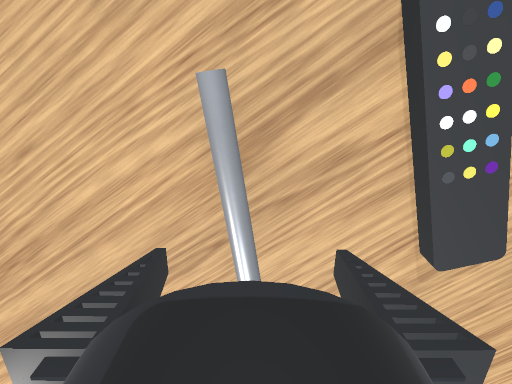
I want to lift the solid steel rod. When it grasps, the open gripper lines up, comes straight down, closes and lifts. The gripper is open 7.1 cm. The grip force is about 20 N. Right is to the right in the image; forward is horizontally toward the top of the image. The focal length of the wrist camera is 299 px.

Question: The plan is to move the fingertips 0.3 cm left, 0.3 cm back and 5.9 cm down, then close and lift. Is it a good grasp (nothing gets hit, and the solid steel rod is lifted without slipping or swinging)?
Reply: No
